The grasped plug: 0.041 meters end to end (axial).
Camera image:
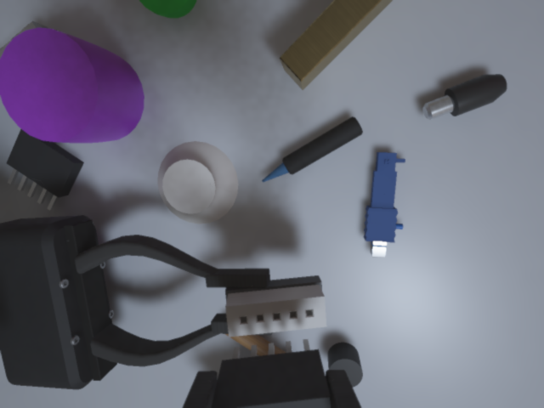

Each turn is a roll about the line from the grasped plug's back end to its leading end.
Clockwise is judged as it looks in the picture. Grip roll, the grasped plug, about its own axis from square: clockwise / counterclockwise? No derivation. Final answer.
Counterclockwise
